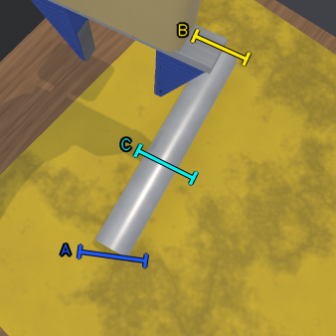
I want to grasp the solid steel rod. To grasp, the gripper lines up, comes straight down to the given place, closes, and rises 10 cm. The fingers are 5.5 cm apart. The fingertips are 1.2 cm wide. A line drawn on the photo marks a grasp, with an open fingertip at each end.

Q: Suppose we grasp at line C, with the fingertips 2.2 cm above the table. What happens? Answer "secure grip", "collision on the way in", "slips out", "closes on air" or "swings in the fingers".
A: slips out
